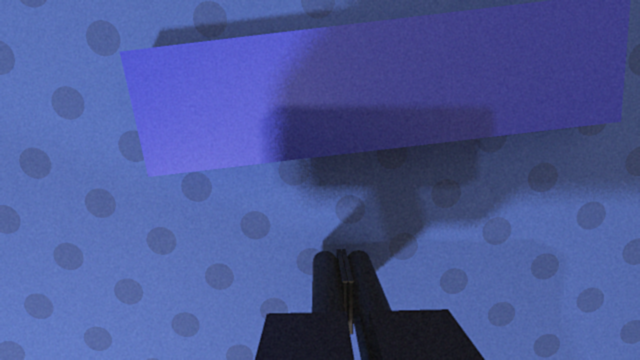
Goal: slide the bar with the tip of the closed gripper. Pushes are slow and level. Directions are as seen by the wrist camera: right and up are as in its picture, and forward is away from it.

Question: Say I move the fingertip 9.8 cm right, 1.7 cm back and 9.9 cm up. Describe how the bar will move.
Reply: It slides, and turns counterclockwise by about 20° (seen from above).

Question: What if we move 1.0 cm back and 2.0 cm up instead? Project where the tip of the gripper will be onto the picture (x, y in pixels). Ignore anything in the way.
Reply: (343, 227)

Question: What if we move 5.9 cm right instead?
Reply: (479, 270)
